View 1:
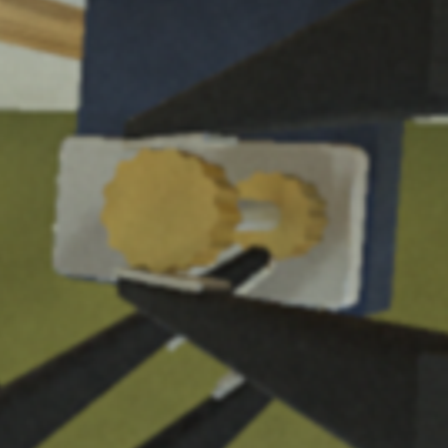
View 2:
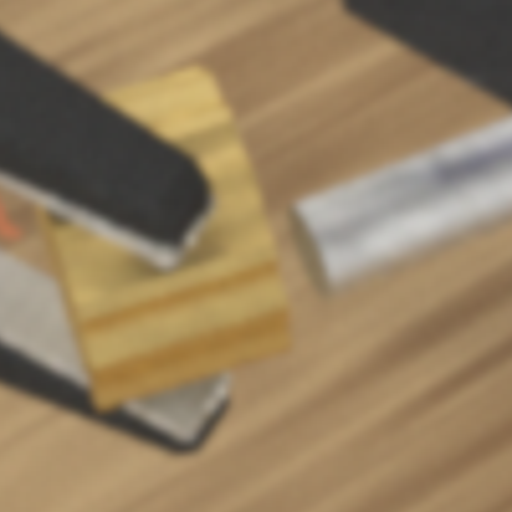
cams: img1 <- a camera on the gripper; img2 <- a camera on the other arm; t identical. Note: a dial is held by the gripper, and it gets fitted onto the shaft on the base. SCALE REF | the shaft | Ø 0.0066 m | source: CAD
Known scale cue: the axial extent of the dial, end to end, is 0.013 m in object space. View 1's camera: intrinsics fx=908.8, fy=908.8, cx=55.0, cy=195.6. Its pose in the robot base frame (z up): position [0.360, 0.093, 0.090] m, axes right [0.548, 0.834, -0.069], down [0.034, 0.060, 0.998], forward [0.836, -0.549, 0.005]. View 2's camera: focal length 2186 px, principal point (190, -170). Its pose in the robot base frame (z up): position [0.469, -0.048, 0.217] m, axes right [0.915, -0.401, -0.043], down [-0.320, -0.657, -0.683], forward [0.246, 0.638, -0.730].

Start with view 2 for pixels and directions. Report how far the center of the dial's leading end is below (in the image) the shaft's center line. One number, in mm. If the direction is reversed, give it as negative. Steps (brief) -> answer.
Leading end at (243, 207), shaft at (308, 252)
Gap along the axis ≈ 2.5 mm
Pushed straight on, it lands at (276, 194)
Its miss has a component of 66.2 px up in the image
Scale that way ≈ 15.19 px/mm
Offset = 66.2 / 15.19 = 4.4 mm
Answer: -4.4
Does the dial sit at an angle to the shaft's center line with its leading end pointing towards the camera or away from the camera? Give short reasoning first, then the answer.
If it were straight, the dial would be seen about 78° from end-on
It's seen about 83° from end-on
Its rear end leans 83 - 78 = 5° away from the camera, so its leading end points towards the camera
Answer: Towards
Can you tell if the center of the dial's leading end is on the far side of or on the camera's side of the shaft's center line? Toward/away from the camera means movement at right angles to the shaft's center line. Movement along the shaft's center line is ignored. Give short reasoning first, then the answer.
View 2: leading end at (243, 207), shaft at (308, 252)
View 1: leading end at (185, 212), shaft at (164, 211)
Let g be the gap along the axis, d the offset away from view 2's camera, and s the offset downward in view 2
s ≈ -4.4 mm
In view 2 it looks 3.0 mm out along the axis: 0.97 g + 0.23 d = 3.0
In view 1 it looks 0.1 mm across the axis (down is positive): -0.85 d - 0.53 s = 0.1
Solving: g = 2.5 mm, d = 2.6 mm
Answer: Far side
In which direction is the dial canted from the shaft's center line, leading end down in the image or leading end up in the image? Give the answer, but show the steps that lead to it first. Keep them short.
Leading end at (243, 207)
10 mm back along its center line: (101, 252)
If it were straight, that would be at (106, 262)
The difference has a component of 11.4 px up in the image
At about 15.24 px/mm, that's 11.4 / 15.24 = 0.7 mm
Its rear end leans asin(0.7 / 10) = 4° that way, so its leading end points down in the image
Answer: Down
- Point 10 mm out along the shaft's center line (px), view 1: (137, 210)
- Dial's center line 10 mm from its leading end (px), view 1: (164, 210)
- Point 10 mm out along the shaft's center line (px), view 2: (170, 309)
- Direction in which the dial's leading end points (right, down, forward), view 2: [0.95, -0.27, 0.16]
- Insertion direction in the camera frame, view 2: [0.92, -0.32, 0.25]
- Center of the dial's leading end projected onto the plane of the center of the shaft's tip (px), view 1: (191, 212)
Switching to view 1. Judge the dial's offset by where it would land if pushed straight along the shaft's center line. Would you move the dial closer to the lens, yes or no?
No
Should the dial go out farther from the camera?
Yes
